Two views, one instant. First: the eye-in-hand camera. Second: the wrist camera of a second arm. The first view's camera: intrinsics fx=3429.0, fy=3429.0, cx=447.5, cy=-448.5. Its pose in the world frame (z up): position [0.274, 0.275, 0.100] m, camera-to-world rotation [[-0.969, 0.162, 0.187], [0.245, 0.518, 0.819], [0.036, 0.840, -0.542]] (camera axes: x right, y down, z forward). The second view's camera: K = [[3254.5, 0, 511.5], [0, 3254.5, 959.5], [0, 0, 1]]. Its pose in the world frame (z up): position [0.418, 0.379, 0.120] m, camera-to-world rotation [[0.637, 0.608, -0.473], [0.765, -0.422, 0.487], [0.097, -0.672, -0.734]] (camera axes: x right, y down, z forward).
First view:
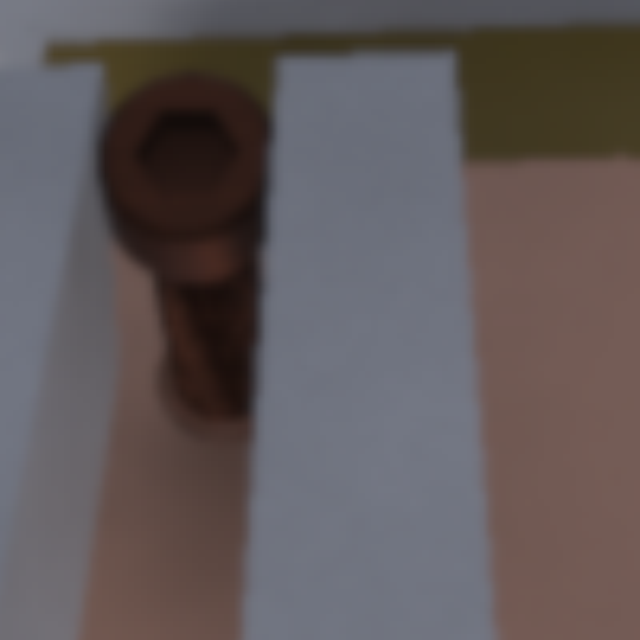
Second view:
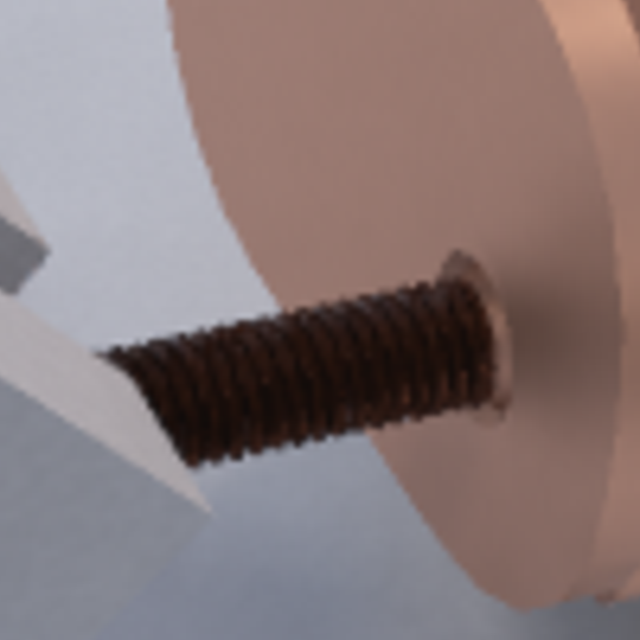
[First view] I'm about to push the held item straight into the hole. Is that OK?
Yes. It's lined up and straight, so slide it straight in.

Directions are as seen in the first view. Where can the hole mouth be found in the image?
[224, 376]

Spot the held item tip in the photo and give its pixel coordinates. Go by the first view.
[224, 375]

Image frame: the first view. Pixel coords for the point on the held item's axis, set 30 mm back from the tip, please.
[190, 174]

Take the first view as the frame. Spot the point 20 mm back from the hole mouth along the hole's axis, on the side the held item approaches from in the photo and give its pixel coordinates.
[203, 248]

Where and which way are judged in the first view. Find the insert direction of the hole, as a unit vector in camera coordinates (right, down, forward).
[0.00, 0.54, 0.84]

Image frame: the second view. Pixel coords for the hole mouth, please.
[473, 340]

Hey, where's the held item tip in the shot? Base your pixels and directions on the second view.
[470, 341]

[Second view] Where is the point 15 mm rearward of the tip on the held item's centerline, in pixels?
[154, 408]

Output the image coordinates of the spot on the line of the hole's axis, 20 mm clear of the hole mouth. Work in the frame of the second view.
[46, 431]

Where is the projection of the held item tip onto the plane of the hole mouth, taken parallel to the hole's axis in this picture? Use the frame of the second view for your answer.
[473, 340]

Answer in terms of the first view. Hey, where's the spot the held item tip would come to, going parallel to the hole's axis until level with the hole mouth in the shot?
[224, 376]
